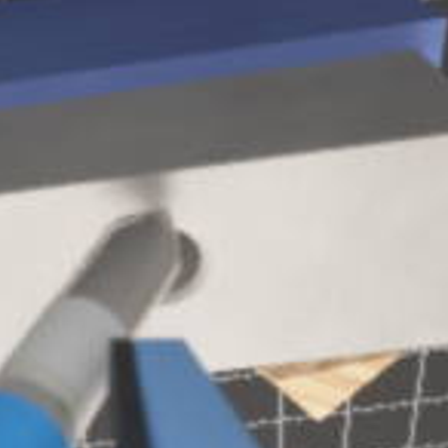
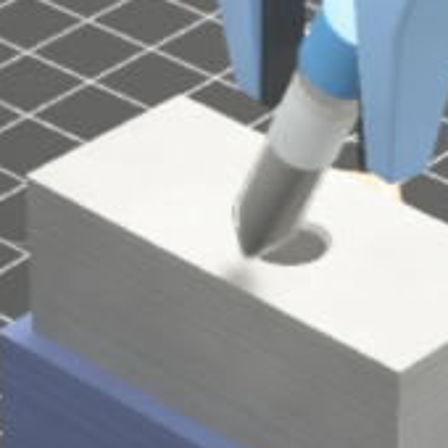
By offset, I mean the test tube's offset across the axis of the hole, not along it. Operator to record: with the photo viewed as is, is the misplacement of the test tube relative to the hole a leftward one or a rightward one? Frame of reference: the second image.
Leftward

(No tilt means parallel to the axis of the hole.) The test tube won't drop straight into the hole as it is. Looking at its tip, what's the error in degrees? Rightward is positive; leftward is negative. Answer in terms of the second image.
-17°

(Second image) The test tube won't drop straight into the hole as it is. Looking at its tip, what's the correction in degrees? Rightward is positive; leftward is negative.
+17°

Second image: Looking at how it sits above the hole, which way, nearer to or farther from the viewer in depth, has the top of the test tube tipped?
Toward the viewer

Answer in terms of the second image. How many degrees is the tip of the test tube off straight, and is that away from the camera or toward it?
20°, away from the camera

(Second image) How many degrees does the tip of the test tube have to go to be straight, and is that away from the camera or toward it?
20°, toward the camera

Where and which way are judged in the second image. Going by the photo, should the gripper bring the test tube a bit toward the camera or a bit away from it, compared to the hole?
A bit away from the camera, 6.6 mm.
